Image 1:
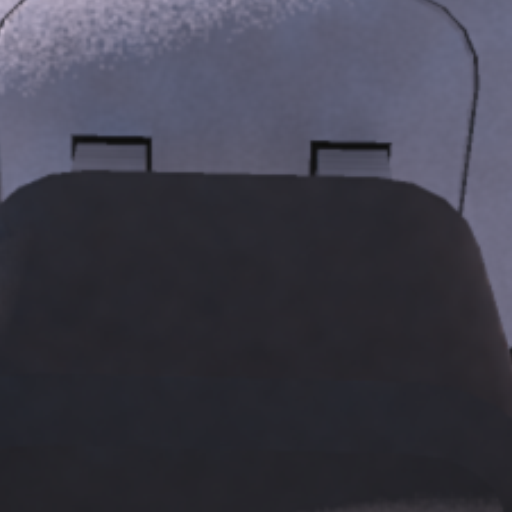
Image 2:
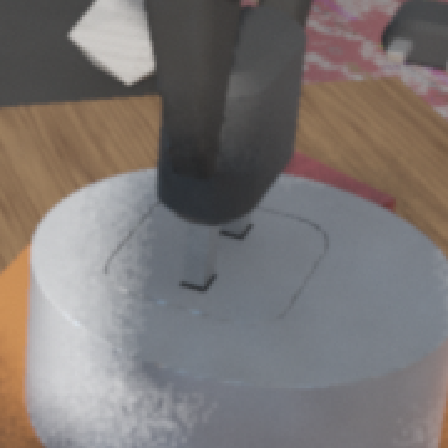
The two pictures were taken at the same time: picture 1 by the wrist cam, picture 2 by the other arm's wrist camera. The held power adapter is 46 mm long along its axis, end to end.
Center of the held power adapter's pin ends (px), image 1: x=231, y=163
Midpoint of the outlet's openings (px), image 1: x=230, y=162
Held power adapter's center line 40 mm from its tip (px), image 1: x=224, y=463
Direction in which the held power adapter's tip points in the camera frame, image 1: [0.01, -0.50, 0.87]
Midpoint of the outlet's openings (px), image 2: x=217, y=254
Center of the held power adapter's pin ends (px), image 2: x=218, y=253
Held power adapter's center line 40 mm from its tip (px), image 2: x=236, y=66
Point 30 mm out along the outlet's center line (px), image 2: x=231, y=116
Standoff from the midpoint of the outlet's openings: 0.2 mm
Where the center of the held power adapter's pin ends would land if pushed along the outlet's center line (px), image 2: x=218, y=253
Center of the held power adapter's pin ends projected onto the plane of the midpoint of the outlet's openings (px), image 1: x=231, y=163

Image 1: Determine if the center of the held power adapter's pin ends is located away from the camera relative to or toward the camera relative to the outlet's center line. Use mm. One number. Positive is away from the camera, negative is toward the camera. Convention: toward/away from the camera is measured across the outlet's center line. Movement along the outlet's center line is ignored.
0.0

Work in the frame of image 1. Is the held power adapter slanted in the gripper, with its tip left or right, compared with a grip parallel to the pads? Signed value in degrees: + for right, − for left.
0

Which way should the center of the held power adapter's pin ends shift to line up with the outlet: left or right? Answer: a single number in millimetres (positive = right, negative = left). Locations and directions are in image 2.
0.0
